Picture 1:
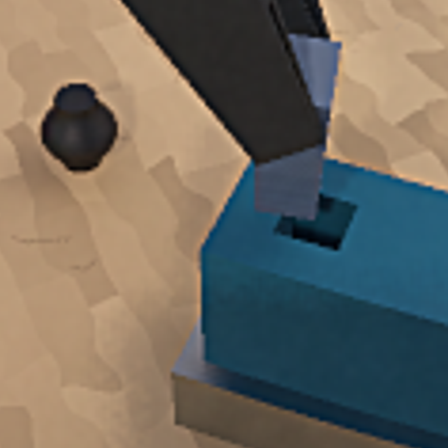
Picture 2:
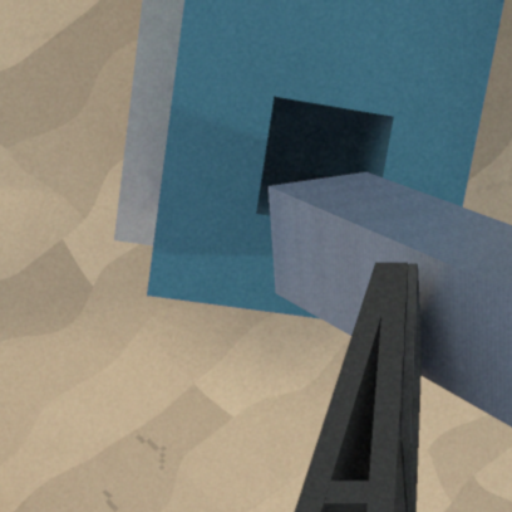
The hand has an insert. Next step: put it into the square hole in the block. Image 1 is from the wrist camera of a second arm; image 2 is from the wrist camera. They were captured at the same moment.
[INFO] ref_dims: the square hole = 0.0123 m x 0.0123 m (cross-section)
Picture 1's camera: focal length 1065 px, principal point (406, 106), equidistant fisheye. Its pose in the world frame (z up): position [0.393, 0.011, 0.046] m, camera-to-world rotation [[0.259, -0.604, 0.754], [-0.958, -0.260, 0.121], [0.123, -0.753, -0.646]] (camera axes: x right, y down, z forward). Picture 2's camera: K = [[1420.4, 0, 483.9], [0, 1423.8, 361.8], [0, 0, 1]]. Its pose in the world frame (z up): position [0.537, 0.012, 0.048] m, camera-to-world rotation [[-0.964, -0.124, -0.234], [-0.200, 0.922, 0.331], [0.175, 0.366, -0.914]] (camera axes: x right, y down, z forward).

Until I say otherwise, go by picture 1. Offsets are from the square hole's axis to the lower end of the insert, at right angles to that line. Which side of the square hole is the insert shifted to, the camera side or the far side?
The far side, 1.3 mm.
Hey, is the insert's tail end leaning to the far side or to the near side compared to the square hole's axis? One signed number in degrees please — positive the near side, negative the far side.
23
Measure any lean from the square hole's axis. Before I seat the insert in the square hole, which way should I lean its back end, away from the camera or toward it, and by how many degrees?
Away from the camera, by 23 degrees.
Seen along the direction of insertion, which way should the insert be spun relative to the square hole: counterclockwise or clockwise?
It should be spun clockwise.
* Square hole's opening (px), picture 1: (316, 218)
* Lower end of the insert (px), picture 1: (289, 187)
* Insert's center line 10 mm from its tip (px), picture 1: (291, 165)
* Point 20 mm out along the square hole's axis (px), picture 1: (324, 137)
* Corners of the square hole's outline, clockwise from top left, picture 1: (295, 186), (358, 204), (338, 251), (272, 232)
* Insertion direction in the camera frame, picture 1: [-0.12, 0.75, 0.65]
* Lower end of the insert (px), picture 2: (321, 232)
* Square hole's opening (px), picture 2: (324, 165)
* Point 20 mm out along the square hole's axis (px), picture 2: (340, 218)
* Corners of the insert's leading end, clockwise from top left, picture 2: (268, 186), (366, 172), (371, 275), (275, 293)
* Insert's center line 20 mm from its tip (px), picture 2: (422, 278)
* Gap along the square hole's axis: 6.0 mm
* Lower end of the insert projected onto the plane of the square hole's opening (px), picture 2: (317, 216)
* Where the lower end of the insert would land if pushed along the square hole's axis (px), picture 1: (288, 210)
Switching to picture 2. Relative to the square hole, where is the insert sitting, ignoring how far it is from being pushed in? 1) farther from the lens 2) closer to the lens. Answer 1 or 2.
1
